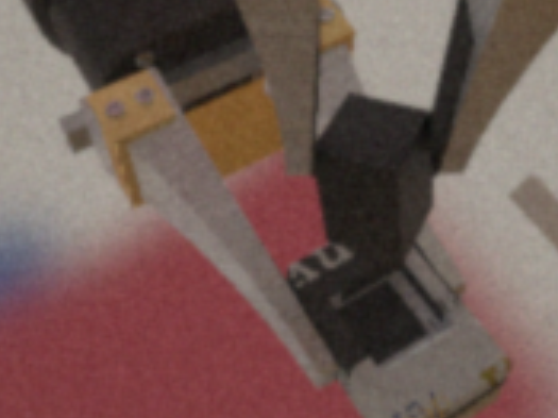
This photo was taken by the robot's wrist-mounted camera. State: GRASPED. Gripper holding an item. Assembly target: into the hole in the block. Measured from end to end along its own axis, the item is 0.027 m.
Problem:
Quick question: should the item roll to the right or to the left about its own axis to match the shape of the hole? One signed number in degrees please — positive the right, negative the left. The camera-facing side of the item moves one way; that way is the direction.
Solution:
-32

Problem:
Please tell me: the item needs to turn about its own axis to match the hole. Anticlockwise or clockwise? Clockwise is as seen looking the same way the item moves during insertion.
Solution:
Clockwise

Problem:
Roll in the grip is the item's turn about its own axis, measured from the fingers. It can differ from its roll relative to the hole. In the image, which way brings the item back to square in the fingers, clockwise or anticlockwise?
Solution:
anticlockwise

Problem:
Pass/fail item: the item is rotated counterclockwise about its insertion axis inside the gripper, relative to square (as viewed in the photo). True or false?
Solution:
False

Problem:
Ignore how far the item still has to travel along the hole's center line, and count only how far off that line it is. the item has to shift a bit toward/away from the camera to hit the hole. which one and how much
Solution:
toward, 6.7 mm

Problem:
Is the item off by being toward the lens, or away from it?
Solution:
Away from the lens, 6.7 mm.

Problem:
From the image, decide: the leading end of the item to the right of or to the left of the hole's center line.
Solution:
Left

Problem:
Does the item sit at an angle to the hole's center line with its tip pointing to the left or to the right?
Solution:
Right

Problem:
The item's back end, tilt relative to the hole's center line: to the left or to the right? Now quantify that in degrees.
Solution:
Left, 8 deg

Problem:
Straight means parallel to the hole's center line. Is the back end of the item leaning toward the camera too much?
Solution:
No

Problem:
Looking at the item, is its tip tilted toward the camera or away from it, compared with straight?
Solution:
toward
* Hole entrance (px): (391, 309)
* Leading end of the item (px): (380, 224)
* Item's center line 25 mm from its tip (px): (372, 136)
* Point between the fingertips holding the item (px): (372, 153)
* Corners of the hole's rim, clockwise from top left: (328, 297), (401, 255), (455, 322), (380, 369)
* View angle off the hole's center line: 27 deg
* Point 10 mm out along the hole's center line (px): (394, 288)
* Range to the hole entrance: 18.5 cm
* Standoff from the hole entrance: 24.2 mm
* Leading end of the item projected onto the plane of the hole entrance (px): (374, 281)
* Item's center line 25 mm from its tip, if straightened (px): (388, 150)
